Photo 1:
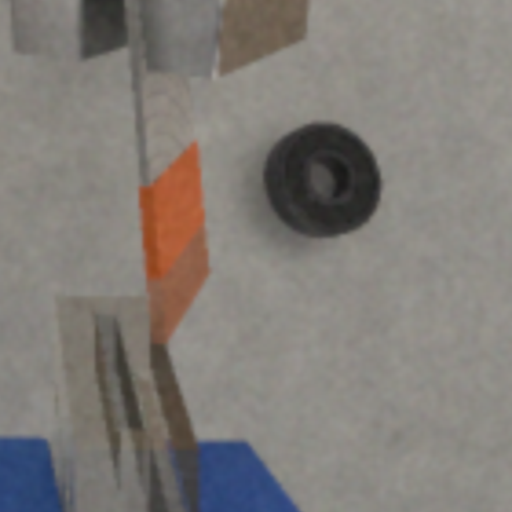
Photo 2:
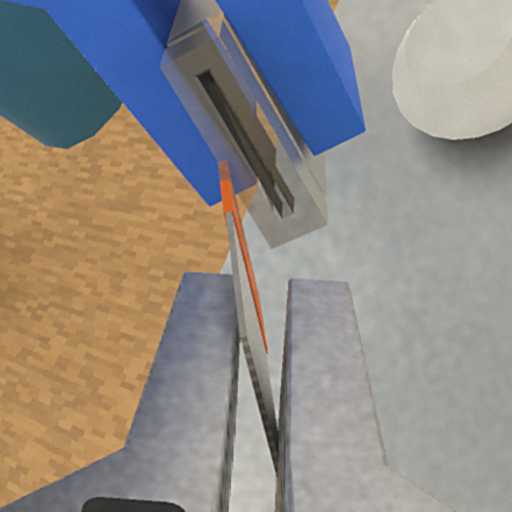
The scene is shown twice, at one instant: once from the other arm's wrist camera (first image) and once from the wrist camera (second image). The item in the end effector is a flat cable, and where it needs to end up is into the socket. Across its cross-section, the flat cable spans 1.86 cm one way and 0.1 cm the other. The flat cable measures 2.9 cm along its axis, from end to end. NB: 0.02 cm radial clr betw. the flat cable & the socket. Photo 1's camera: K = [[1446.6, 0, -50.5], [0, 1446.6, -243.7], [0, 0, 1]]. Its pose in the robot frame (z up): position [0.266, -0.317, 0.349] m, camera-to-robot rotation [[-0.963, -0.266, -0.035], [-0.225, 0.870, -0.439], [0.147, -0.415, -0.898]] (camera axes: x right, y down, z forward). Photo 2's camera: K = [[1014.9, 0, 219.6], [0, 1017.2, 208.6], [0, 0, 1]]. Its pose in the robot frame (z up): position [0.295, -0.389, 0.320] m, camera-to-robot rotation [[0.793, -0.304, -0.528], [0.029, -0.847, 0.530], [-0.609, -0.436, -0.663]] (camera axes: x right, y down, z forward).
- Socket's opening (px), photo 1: (117, 362)
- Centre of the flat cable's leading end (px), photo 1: (183, 305)
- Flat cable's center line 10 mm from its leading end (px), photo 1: (170, 161)
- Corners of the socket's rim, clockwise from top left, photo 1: (95, 309), (115, 310), (145, 427), (120, 427)
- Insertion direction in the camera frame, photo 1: [-0.01, 1.00, -0.02]
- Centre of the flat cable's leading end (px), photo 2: (239, 232)
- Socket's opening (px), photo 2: (246, 148)
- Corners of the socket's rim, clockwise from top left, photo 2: (196, 77), (208, 71), (293, 215), (282, 220)
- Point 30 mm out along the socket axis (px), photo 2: (229, 314)
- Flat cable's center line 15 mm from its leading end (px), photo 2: (251, 317)
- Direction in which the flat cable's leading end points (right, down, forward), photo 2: [-0.06, -0.53, 0.84]
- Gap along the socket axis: 0.8 mm
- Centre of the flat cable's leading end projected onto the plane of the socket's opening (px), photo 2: (240, 228)
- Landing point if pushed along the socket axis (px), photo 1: (183, 317)
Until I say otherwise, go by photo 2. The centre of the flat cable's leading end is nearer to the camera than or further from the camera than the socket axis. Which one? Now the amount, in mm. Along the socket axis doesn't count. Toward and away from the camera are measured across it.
9.9 mm further
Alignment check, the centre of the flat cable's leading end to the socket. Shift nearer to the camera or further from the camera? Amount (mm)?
9.9 mm nearer
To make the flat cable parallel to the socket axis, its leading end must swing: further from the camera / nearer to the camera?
Further
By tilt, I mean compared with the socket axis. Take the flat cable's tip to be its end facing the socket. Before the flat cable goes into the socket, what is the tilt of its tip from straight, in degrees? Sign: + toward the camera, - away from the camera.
+2°
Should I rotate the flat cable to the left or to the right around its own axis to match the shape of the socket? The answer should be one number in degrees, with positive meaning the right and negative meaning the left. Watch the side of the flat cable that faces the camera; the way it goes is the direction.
-17
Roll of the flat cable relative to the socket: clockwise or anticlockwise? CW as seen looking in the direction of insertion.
Clockwise
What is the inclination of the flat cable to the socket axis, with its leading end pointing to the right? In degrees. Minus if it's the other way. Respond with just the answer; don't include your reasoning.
-7
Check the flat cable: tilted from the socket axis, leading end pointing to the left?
Yes
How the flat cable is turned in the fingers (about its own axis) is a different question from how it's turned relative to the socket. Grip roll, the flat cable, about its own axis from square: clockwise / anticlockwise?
Anticlockwise
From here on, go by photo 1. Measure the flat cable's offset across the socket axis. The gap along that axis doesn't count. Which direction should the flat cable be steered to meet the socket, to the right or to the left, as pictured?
It should be steered to the left.
